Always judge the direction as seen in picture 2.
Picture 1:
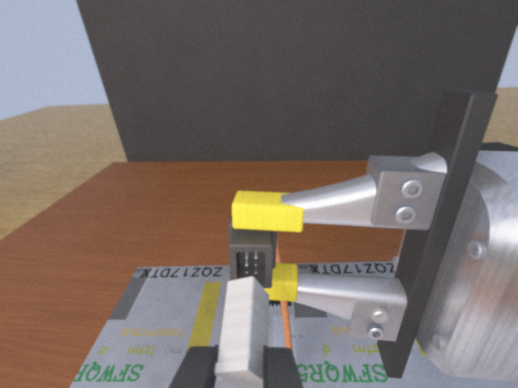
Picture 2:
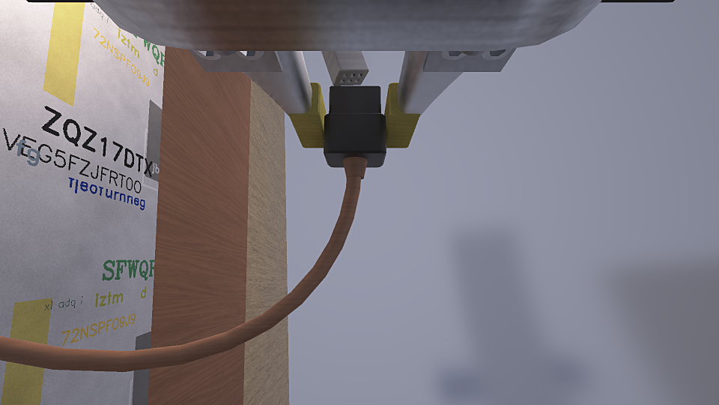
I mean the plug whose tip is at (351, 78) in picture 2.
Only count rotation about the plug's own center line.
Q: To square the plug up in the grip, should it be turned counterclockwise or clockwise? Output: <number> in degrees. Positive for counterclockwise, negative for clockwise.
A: 24

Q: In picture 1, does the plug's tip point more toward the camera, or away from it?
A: Away
